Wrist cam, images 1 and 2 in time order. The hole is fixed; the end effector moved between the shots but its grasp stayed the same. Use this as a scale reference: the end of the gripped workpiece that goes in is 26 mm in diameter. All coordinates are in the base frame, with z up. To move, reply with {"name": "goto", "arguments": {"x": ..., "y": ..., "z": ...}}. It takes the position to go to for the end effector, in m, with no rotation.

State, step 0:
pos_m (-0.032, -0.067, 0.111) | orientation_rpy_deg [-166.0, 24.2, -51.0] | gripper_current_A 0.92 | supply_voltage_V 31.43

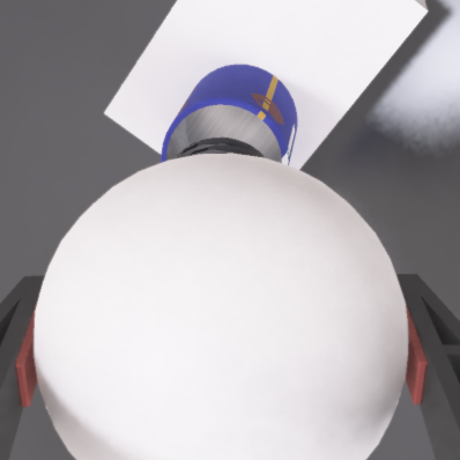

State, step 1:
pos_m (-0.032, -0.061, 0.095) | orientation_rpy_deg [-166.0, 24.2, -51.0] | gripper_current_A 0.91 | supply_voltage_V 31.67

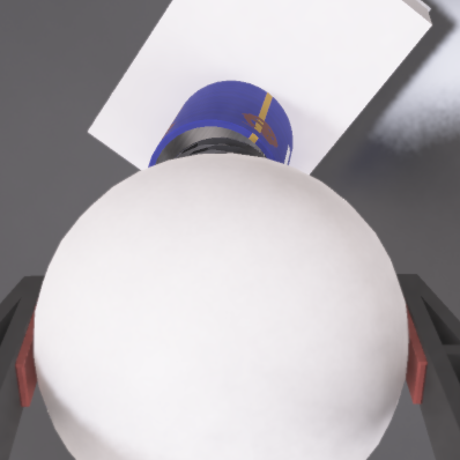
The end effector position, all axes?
(-0.032, -0.061, 0.095)
